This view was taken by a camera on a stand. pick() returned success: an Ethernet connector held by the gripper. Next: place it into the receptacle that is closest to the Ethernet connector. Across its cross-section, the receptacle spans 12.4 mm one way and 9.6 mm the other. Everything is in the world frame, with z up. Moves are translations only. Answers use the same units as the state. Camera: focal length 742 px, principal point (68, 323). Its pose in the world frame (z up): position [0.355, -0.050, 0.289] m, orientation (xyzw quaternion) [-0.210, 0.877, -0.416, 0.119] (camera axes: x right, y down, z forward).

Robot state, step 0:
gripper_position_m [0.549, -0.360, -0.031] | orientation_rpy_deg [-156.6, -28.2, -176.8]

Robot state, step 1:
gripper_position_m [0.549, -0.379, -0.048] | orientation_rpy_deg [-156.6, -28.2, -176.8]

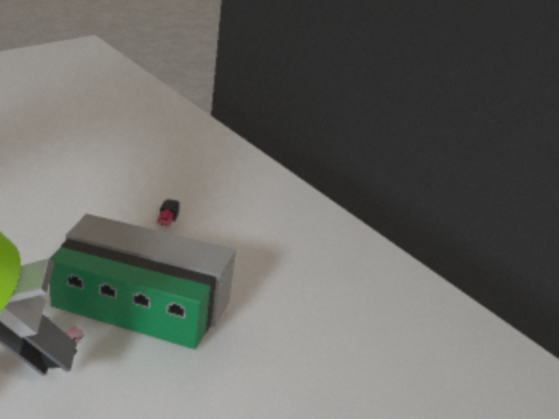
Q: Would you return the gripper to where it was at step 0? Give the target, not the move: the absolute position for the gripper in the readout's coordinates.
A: [0.549, -0.360, -0.031]
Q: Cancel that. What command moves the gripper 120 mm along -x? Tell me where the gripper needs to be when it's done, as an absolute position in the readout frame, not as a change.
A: [0.429, -0.379, -0.048]
